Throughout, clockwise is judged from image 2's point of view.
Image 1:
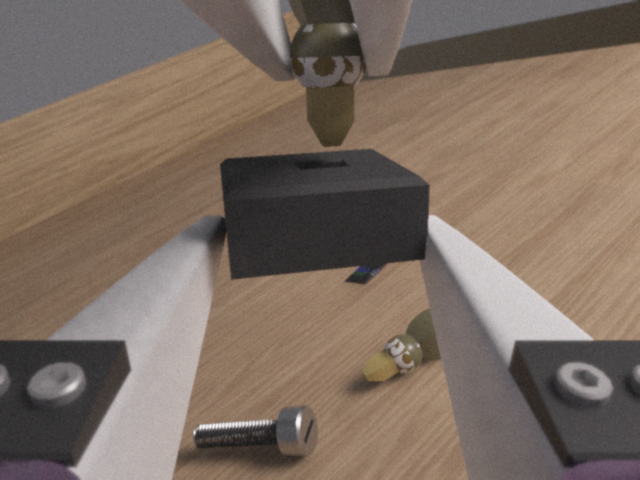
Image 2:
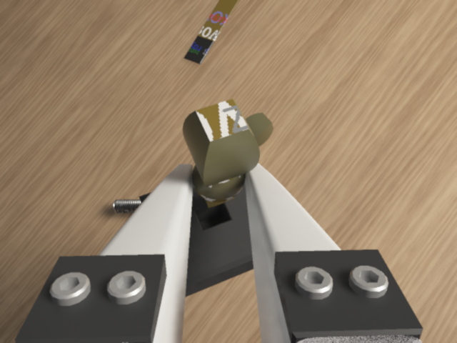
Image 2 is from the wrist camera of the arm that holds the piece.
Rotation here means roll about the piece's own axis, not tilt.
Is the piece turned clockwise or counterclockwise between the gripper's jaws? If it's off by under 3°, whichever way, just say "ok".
Counterclockwise

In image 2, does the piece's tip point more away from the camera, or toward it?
Away

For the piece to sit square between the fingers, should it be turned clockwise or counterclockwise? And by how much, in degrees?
Clockwise, 21°
